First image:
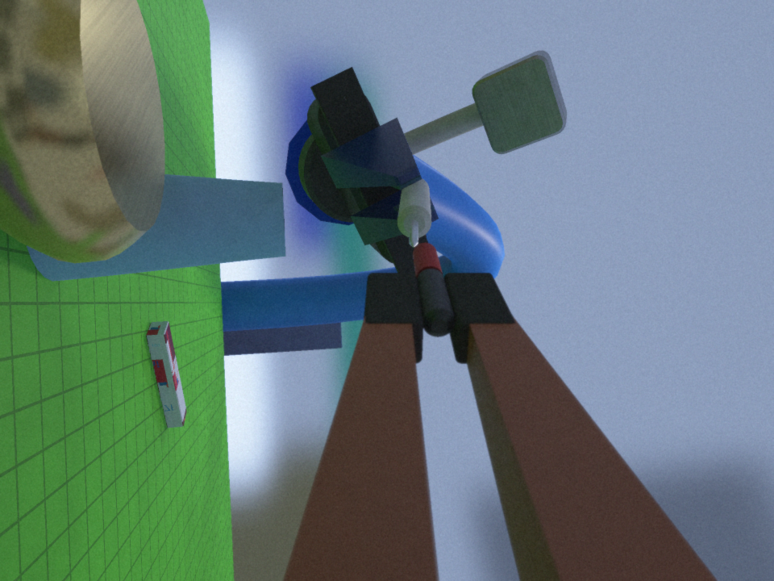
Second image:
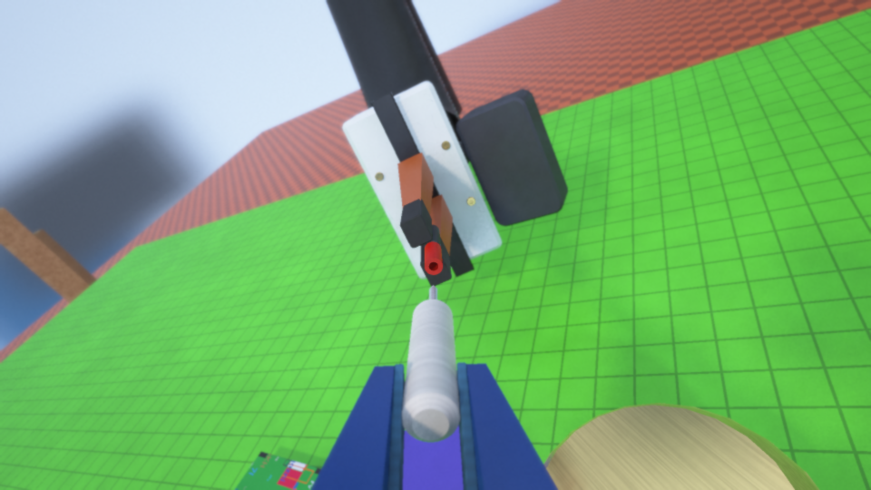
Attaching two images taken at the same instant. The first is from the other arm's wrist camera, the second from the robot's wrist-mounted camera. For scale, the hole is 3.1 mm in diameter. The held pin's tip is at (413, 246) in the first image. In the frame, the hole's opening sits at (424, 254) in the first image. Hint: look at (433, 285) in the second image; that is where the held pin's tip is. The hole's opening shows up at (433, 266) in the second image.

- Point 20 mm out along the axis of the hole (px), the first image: (419, 229)
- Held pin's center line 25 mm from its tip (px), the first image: (414, 220)
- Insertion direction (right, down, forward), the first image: [0.00, 0.41, -0.91]
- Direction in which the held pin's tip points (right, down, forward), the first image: [-0.06, 0.41, -0.91]
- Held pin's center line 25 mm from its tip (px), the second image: (432, 321)
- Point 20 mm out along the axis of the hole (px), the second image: (434, 292)
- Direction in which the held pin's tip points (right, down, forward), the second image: [0.00, -0.29, 0.96]
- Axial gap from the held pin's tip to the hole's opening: 9.4 mm
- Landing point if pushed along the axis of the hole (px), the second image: (432, 274)
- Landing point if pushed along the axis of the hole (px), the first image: (415, 259)

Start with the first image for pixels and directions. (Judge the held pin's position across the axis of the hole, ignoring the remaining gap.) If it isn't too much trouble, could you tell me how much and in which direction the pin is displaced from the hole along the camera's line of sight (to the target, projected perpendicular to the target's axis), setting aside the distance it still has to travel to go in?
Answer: 0.9 mm away from the camera

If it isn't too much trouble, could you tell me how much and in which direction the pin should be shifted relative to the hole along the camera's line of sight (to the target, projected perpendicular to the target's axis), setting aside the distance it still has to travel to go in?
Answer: 0.9 mm toward the camera

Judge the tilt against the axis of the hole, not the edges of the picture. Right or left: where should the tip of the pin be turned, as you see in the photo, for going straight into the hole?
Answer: right

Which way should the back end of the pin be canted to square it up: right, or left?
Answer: It should be canted left.

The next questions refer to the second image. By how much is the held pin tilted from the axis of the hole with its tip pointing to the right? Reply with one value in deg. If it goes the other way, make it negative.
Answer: +1

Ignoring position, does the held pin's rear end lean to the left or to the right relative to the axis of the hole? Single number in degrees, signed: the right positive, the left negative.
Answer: -1
